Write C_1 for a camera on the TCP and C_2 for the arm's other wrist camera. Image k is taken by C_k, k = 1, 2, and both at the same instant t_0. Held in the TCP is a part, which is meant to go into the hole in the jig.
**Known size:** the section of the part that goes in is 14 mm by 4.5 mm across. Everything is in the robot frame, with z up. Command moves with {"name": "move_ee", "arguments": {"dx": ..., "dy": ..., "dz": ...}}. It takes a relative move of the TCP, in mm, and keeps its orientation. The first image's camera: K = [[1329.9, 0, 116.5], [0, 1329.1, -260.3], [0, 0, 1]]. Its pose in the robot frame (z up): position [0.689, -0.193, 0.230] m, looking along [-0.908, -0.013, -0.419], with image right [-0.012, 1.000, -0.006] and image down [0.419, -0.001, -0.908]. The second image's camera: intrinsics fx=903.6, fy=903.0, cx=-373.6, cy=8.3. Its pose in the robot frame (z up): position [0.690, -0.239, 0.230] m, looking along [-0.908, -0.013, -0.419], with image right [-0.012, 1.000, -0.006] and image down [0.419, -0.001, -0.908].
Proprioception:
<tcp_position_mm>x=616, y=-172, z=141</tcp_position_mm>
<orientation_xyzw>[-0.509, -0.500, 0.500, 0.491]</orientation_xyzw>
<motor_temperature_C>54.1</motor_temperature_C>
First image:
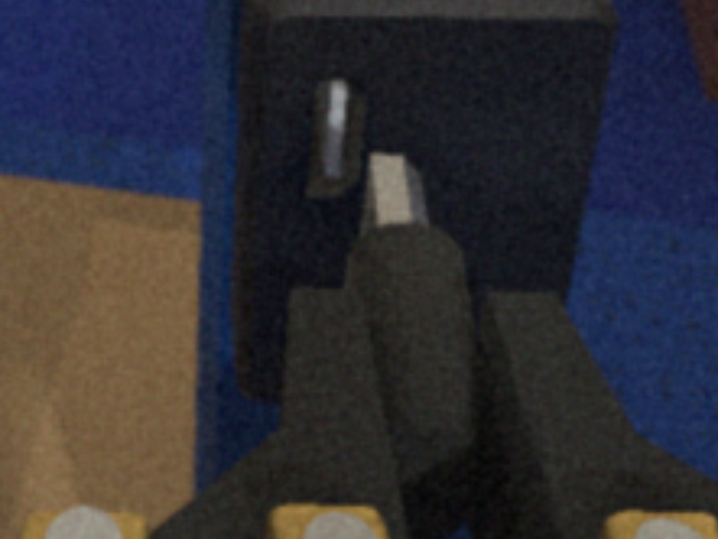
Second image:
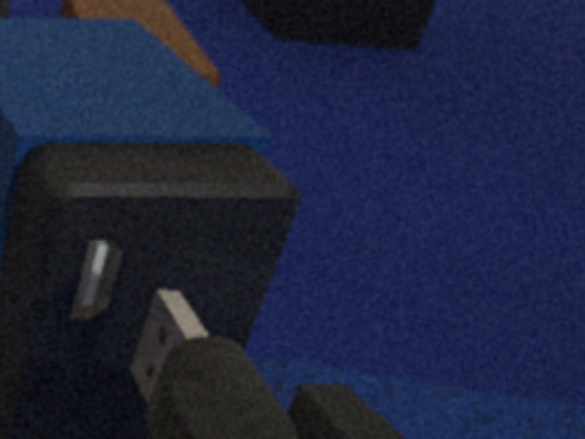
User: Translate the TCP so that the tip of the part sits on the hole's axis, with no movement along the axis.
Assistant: {"name": "move_ee", "arguments": {"dx": 0, "dy": -3, "dz": -1}}
